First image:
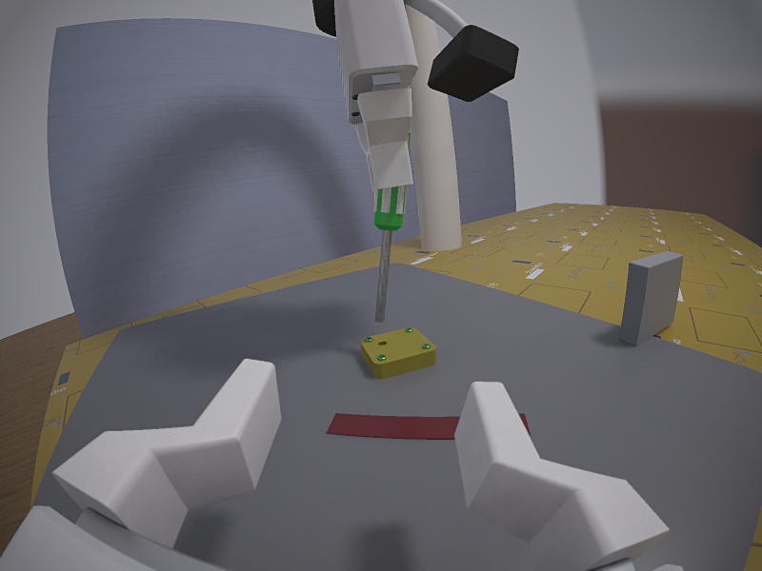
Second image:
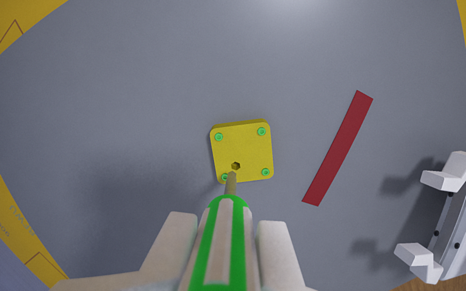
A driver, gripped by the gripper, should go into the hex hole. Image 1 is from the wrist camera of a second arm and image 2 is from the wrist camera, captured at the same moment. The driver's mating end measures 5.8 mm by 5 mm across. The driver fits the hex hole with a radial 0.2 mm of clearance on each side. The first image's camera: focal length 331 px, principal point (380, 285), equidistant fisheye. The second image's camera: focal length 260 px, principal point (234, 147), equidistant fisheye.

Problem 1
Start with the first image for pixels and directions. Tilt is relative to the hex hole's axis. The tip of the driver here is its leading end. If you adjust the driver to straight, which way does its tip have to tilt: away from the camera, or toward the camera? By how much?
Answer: Away from the camera, 3.0 degrees

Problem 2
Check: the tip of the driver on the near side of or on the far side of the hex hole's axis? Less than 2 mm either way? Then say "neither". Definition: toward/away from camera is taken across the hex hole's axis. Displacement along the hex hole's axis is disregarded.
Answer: far side

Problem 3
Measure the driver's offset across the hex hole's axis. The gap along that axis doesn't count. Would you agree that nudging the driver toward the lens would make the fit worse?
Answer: No

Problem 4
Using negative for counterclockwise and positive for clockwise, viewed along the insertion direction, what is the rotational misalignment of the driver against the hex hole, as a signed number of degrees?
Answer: +12.7°

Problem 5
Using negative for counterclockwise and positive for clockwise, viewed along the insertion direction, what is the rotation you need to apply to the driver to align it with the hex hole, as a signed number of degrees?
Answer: -12.7°

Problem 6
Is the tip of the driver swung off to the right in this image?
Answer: No.

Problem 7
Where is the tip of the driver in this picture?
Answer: (379, 321)

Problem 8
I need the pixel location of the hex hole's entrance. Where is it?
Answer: (382, 343)

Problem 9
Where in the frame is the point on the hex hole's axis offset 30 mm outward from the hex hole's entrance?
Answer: (377, 297)

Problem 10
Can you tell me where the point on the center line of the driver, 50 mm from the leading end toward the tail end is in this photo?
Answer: (386, 239)

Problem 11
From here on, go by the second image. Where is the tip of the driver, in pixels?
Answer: (231, 175)

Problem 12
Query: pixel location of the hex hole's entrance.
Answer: (235, 166)

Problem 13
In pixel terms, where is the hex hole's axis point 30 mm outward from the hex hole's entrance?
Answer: (236, 188)

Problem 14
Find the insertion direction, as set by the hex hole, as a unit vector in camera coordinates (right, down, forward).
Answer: [-0.01, -0.34, 0.94]

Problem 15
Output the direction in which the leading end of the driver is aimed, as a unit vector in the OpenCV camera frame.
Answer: [0.01, -0.15, 0.99]

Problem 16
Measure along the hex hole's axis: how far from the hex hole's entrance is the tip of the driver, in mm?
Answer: 14 mm

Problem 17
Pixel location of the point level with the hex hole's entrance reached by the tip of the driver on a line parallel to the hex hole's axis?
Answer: (231, 166)

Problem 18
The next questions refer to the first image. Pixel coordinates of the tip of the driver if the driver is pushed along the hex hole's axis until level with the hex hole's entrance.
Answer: (381, 341)
